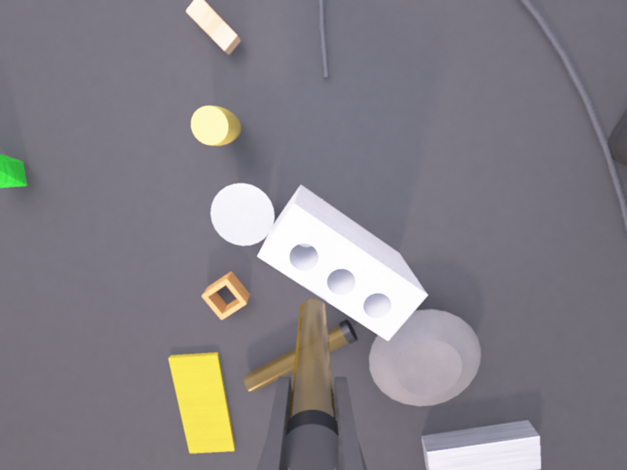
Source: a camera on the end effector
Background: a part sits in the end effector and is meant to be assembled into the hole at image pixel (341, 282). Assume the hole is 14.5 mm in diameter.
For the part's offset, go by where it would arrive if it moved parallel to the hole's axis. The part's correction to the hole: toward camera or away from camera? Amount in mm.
Toward camera, 13.8 mm.
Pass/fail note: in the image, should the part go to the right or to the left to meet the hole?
To the right
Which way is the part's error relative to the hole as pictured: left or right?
Left
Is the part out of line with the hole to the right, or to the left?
left
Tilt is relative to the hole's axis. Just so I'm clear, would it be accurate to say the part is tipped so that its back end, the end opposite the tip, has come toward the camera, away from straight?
Yes
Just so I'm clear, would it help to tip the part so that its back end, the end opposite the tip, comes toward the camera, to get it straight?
No
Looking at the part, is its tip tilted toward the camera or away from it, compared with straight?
away
